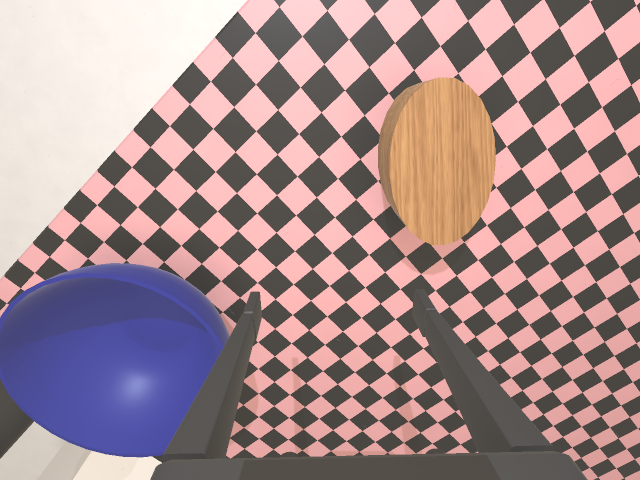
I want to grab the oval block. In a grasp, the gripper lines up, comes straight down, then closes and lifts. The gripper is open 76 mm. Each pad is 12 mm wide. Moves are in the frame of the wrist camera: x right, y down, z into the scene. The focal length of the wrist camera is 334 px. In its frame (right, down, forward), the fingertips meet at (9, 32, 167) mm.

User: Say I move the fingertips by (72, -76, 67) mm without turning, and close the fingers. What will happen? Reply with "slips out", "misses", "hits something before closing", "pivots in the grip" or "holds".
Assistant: holds

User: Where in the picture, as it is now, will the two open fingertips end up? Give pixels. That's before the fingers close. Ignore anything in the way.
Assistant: (380, 177) and (488, 175)

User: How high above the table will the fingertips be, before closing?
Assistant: 26 mm
